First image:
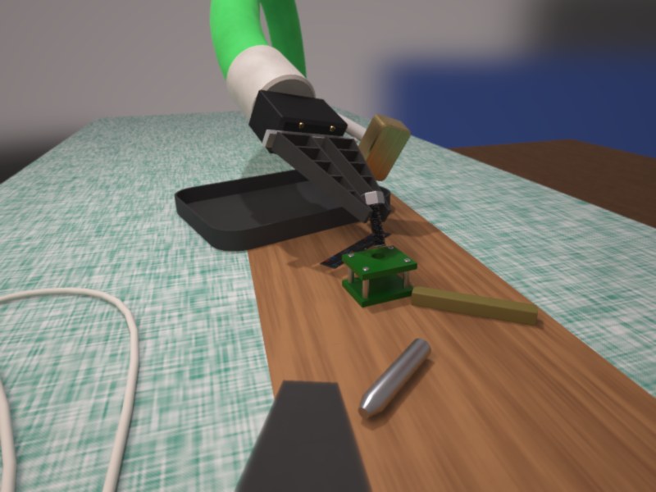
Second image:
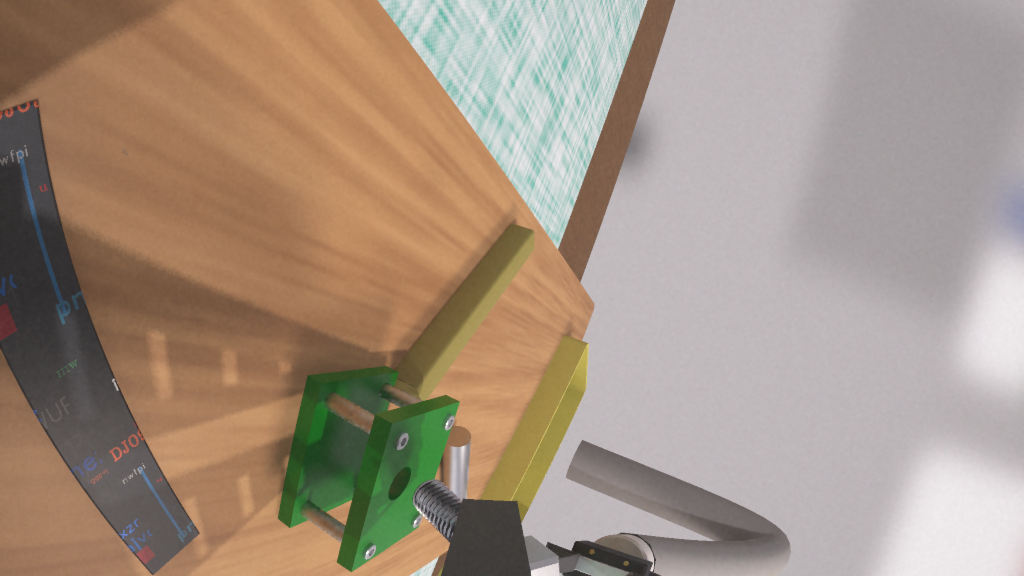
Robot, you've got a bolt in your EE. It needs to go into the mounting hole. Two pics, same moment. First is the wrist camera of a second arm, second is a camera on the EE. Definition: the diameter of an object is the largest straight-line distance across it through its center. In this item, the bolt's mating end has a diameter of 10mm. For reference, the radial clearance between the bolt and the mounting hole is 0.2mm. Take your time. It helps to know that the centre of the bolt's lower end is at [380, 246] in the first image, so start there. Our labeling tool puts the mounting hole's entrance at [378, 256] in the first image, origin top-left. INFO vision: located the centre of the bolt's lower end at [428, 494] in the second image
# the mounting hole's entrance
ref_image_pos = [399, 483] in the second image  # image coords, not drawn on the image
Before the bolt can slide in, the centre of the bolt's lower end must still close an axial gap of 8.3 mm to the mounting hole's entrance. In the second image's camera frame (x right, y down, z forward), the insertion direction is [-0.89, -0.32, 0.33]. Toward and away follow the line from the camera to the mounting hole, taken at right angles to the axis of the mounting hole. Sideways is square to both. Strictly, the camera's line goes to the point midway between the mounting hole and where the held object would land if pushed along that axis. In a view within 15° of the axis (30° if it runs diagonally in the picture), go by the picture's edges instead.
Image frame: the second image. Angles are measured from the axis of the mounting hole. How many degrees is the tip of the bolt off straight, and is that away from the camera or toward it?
27°, away from the camera
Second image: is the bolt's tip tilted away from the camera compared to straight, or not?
yes
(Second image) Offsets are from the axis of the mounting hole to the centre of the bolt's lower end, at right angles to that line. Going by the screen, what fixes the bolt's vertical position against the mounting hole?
Bring it lower
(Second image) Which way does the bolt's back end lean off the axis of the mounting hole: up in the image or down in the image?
down
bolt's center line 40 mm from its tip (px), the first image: [371, 195]
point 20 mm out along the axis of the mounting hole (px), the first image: [378, 232]
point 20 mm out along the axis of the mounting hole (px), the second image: [464, 518]
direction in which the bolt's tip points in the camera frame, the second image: [-0.63, -0.20, 0.75]
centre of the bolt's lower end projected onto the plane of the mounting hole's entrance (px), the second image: [401, 479]
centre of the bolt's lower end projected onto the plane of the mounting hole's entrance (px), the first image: [379, 256]
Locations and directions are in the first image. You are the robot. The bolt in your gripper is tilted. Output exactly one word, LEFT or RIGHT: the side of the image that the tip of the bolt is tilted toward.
RIGHT
